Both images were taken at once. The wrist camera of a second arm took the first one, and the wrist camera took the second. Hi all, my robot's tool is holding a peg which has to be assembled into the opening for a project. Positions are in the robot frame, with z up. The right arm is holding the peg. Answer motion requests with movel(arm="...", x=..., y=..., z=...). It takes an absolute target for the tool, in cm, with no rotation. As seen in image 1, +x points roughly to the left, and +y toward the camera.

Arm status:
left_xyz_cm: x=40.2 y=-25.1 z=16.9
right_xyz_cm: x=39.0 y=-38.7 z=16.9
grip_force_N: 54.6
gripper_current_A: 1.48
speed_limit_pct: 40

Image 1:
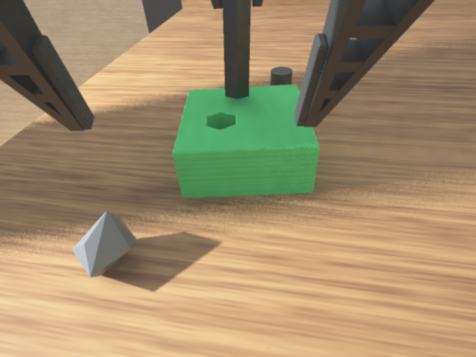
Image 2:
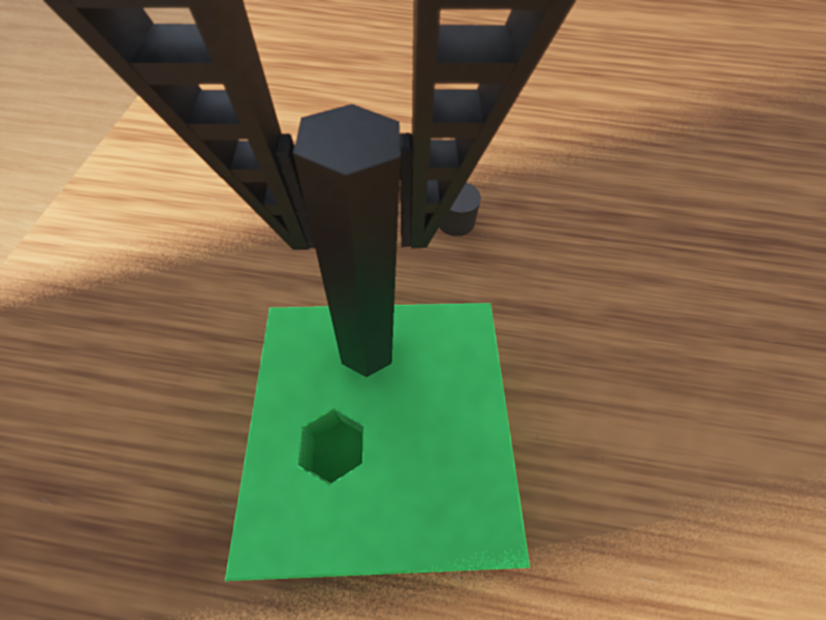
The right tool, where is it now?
x=39.0 y=-38.7 z=16.9

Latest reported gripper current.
1.48 A

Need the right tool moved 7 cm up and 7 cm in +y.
movel(arm="right", x=39.0, y=-31.7, z=23.9)
